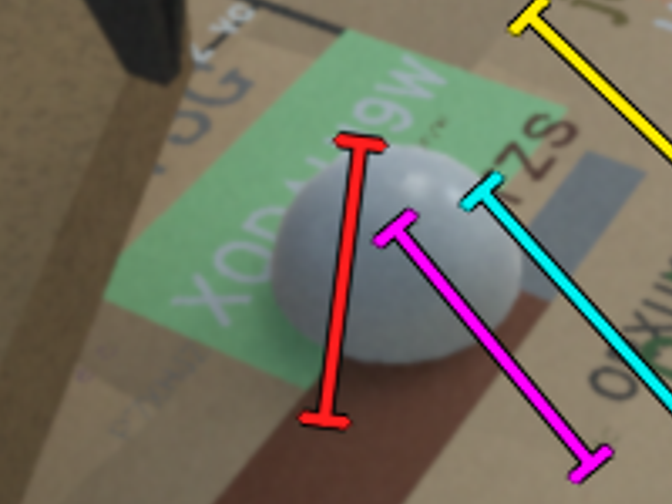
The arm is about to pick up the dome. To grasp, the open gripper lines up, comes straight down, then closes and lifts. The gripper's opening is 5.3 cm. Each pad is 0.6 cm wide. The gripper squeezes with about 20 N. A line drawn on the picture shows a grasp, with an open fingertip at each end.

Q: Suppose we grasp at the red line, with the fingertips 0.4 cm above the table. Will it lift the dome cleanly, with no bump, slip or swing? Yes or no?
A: Yes
